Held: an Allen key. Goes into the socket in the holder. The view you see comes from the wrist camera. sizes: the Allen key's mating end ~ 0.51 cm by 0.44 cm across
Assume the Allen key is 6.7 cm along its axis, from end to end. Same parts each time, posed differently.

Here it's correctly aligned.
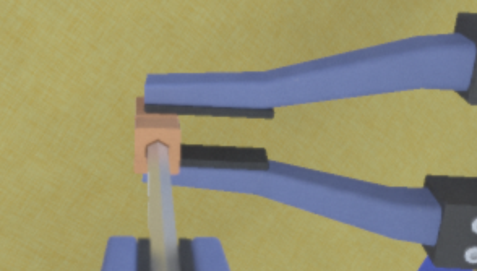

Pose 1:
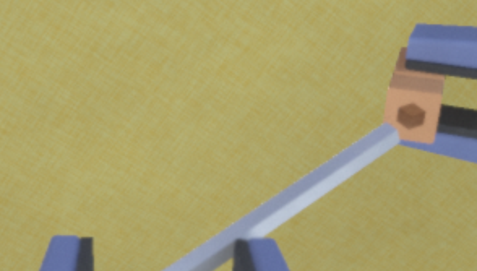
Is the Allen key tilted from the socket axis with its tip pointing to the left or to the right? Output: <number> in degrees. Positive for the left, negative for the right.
-31

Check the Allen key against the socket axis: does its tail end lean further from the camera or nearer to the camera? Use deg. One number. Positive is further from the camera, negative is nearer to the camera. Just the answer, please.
15

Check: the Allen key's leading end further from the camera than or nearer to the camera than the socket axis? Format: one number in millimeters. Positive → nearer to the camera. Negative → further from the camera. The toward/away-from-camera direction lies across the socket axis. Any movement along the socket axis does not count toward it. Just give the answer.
1.0
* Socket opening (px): (410, 116)
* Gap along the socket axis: 10.7 mm

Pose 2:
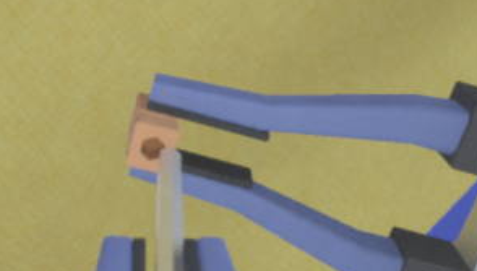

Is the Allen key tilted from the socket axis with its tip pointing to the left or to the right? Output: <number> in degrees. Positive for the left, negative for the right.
-1

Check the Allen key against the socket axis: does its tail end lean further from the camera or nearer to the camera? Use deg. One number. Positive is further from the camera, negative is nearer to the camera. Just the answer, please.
-1

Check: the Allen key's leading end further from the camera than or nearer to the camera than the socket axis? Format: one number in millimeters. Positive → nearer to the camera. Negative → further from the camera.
-0.6
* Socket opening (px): (152, 148)
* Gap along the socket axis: 3.5 mm
